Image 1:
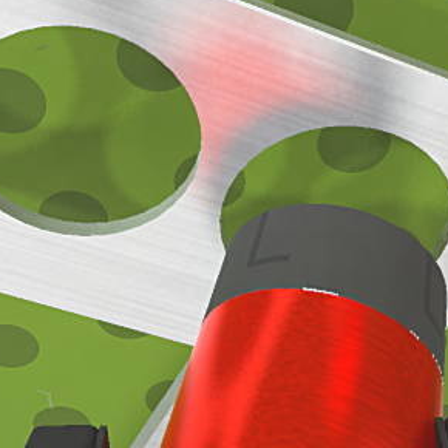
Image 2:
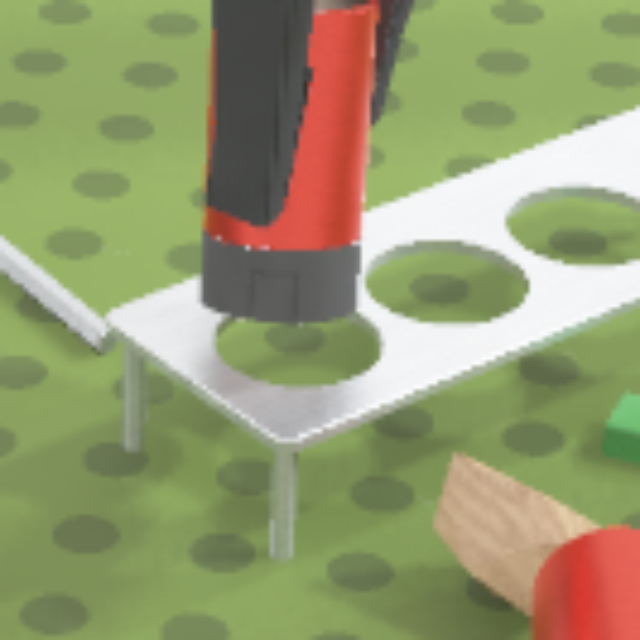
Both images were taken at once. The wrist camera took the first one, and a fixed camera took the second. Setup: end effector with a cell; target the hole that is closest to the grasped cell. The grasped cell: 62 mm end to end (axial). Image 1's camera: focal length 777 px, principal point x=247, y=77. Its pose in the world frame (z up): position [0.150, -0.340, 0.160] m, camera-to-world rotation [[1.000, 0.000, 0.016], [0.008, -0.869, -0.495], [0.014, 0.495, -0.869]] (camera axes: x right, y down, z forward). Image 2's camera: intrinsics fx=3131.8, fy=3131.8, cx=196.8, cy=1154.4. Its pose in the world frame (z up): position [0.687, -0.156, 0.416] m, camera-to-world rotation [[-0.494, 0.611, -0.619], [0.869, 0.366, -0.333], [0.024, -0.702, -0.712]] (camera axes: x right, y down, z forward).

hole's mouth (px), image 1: x=337, y=224
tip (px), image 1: x=333, y=281
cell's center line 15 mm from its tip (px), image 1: x=316, y=369
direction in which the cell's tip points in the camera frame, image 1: [0.24, -0.58, 0.78]
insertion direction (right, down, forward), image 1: [-0.01, -0.50, 0.87]
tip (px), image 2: x=278, y=304
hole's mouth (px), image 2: x=298, y=341
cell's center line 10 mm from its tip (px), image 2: x=281, y=255
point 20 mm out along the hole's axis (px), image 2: x=302, y=254
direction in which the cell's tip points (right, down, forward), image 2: [-0.04, 0.87, 0.49]
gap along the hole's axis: 6.5 mm
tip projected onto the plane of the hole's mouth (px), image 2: x=277, y=331
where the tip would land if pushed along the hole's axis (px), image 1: x=328, y=251

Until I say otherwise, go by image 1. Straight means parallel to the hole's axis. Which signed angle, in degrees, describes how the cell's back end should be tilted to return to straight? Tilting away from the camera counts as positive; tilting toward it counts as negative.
-4.2°

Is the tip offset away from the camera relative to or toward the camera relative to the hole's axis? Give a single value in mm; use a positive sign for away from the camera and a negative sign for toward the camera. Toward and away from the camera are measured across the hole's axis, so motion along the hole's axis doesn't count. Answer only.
+5.3

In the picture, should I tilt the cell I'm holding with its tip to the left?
Yes

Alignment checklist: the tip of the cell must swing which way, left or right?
left
